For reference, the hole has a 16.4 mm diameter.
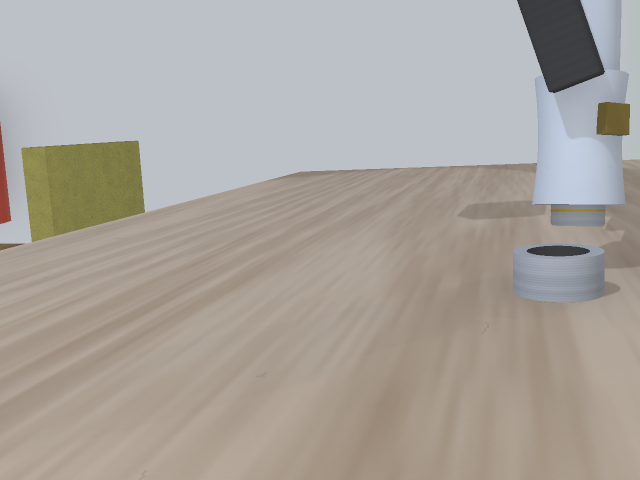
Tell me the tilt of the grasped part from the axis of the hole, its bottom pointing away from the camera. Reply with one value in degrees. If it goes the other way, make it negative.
-7

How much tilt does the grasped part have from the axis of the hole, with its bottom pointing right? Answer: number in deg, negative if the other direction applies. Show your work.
Bottom at (577, 225)
50 mm back along its center line: (581, 63)
If it were straight, that would be at (577, 61)
The difference has a component of 3.5 px right
At about 3.5 px/mm, that's 3.5 / 3.5 = 1.0 mm
Its upper end leans asin(1.0 / 50) = 1° that way, so its bottom points left
Answer: -1

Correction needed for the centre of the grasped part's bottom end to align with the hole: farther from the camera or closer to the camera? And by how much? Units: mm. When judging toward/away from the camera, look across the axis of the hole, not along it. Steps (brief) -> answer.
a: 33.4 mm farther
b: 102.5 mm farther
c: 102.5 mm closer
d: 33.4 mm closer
Bottom at (577, 225), hole at (557, 250)
Gap along the axis ≈ 2.0 mm
Pushed straight in, it lands at (577, 232)
Its miss has a component of 18.7 px farther from the camera
Scale that way ≈ 0.56 px/mm
Offset = 18.7 / 0.56 = 33.4 mm
Answer: d
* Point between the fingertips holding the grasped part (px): (584, 84)
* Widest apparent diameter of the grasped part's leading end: 51 px
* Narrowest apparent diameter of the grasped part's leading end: 1 px
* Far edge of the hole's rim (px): (558, 245)
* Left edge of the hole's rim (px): (526, 250)
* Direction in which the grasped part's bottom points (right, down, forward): [-0.01, 1.00, 0.04]
